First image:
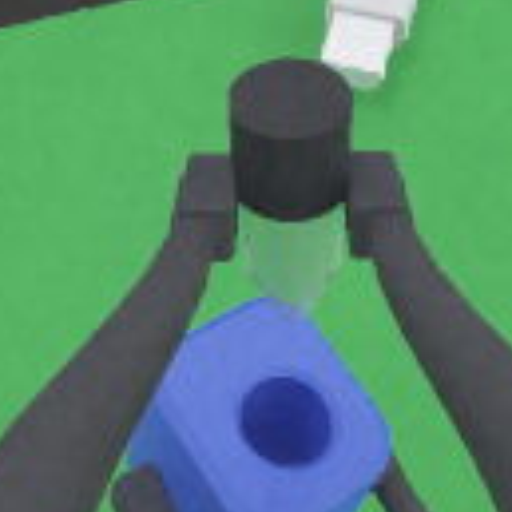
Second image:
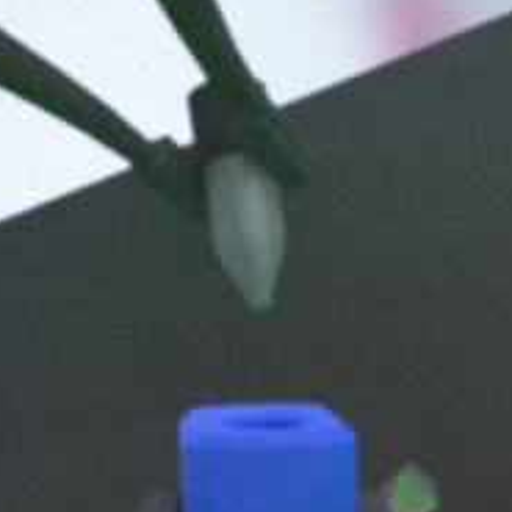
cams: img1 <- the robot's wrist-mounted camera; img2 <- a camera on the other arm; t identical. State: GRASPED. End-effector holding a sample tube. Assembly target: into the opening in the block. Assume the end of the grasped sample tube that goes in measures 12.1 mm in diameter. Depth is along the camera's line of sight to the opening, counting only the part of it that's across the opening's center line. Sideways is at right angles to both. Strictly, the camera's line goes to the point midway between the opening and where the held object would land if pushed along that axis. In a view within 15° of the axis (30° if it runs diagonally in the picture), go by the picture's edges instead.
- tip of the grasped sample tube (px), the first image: (293, 314)
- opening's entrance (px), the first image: (287, 416)
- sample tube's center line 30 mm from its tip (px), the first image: (290, 150)
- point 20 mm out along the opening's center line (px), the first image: (322, 345)
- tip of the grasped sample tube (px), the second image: (260, 306)
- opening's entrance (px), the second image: (267, 420)
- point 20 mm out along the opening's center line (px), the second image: (265, 302)
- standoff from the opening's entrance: 19 mm
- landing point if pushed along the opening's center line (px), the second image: (262, 414)
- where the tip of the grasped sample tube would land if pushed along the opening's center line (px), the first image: (262, 383)
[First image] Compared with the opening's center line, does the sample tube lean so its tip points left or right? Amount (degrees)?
right, 15.7 deg
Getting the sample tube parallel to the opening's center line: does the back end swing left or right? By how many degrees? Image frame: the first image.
right, 15.7 deg
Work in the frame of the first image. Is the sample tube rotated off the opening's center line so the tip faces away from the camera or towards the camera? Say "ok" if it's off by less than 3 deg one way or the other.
ok
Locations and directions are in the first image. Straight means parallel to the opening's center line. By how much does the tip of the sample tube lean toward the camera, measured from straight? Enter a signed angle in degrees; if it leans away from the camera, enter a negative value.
2.0°
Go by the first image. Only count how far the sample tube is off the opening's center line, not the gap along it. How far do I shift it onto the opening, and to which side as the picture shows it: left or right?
5 mm to the right
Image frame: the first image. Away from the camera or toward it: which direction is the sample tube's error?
Away from the camera.
